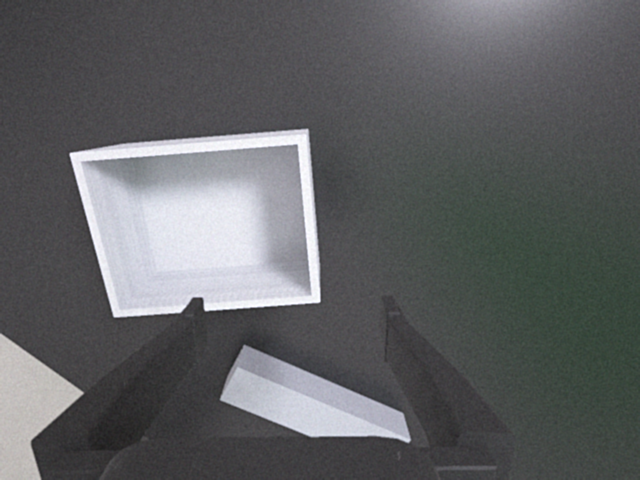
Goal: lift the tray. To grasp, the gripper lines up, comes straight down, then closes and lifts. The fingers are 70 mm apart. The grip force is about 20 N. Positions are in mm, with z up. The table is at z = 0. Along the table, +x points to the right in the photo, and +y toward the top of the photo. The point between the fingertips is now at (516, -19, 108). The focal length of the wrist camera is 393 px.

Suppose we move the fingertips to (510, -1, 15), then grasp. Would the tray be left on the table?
No

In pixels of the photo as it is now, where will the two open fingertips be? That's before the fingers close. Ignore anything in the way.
(232, 217) and (347, 216)

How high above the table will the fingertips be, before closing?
15 mm

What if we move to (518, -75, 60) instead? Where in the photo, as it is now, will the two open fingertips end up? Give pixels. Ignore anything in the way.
(241, 364) and (365, 363)

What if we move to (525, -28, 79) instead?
(243, 304) and (388, 303)

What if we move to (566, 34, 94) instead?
(330, 182) and (506, 181)

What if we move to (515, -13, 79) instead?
(219, 276) and (368, 275)
